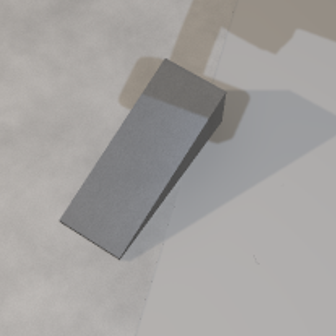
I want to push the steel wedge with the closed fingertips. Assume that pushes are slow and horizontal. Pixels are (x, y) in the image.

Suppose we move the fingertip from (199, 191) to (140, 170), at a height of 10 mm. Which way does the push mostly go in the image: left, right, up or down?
left

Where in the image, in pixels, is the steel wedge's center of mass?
(157, 142)

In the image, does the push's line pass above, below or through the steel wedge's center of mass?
Below it

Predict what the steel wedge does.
It slides, and turns clockwise by about 30° (seen from above).
